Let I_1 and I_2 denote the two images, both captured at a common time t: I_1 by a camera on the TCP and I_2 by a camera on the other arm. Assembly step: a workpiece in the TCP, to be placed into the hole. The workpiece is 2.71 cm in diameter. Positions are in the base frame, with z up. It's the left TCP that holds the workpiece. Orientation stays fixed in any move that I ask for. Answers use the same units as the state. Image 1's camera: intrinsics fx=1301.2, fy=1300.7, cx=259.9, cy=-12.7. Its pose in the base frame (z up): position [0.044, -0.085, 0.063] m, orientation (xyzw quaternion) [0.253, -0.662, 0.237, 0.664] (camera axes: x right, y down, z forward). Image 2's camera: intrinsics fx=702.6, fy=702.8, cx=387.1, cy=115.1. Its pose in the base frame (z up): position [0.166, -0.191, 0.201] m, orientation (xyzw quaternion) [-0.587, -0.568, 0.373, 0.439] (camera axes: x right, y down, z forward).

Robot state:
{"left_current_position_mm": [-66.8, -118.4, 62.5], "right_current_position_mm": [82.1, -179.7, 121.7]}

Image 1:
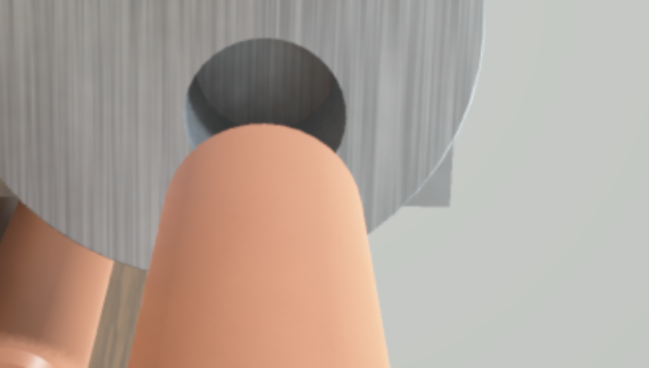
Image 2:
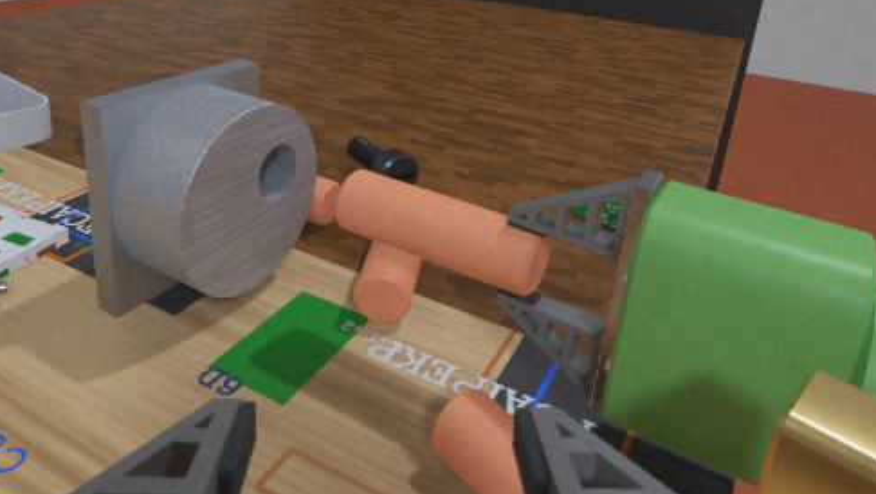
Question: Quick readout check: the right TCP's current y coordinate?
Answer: -179.7 mm
